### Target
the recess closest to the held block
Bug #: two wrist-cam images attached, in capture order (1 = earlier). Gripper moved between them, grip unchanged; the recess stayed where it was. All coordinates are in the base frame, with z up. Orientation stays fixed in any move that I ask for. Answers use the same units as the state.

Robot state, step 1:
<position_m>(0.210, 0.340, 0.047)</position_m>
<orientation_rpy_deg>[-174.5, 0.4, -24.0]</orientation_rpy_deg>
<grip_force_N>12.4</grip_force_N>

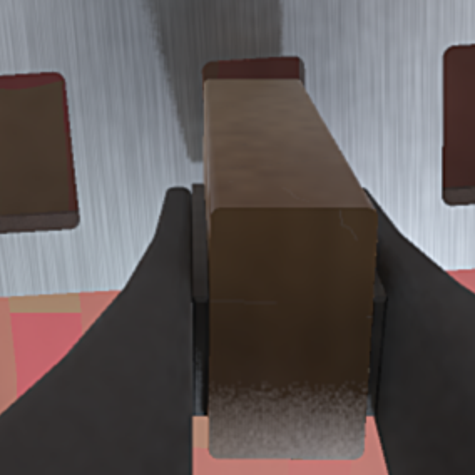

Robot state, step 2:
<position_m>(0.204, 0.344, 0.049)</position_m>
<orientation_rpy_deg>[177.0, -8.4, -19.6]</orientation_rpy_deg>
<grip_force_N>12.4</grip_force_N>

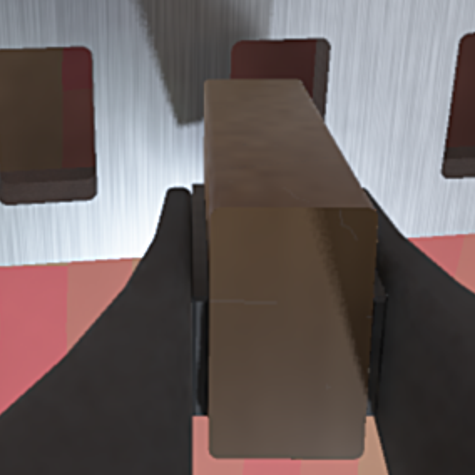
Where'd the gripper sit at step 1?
(0.210, 0.340, 0.047)

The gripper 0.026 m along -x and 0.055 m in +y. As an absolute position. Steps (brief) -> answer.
Now at (0.204, 0.344, 0.049)
Move by (-0.026, 0.055, 0.000)
x: 0.204 - 0.026 = 0.178
y: 0.344 + 0.055 = 0.399
z: 0.049 + 0.000 = 0.049
Answer: (0.178, 0.399, 0.049)

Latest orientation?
[177.0, -8.4, -19.6]
